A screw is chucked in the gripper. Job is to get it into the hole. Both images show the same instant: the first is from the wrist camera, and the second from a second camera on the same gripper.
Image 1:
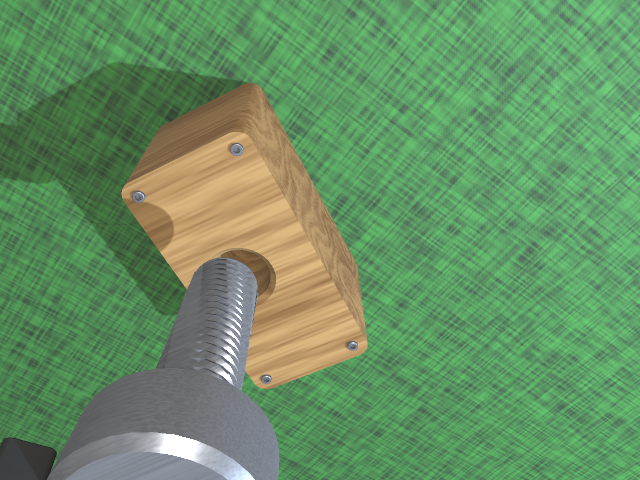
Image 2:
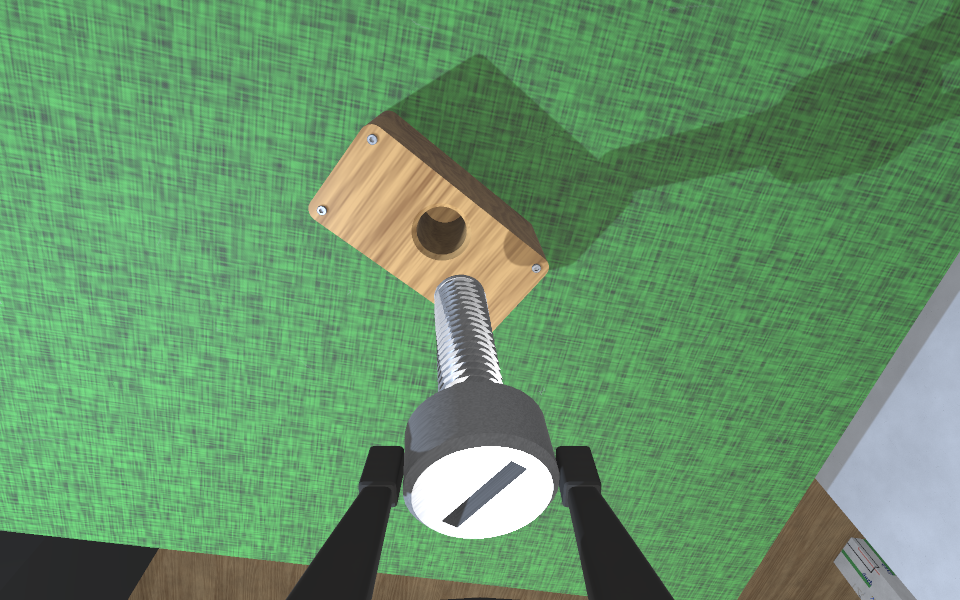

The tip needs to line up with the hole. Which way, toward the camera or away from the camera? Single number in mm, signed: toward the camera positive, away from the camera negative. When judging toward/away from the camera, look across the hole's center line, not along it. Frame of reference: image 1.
-16.7
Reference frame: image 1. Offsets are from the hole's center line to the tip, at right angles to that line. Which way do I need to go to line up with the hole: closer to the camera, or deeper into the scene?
Deeper into the scene.
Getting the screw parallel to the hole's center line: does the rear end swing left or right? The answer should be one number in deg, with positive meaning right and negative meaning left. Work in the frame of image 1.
2
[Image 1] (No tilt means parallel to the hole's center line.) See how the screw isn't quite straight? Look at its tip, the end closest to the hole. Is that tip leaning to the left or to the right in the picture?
Right
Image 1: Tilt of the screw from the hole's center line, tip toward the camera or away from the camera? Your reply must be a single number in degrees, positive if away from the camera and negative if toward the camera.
8
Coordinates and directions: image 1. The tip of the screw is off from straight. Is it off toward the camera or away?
away
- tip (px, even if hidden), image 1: x=225, y=286
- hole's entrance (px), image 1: x=239, y=279
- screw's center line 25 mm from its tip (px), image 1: x=212, y=329
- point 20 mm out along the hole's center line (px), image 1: x=233, y=313
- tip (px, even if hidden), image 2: x=459, y=295
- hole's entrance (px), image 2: x=441, y=232
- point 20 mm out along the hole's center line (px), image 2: x=439, y=248
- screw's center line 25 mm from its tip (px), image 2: x=464, y=334
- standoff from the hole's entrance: 30.3 mm
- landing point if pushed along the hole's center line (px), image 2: x=459, y=266
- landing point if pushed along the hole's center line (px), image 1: x=235, y=236
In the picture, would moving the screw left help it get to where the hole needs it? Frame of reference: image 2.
Yes
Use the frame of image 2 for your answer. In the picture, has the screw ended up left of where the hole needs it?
No
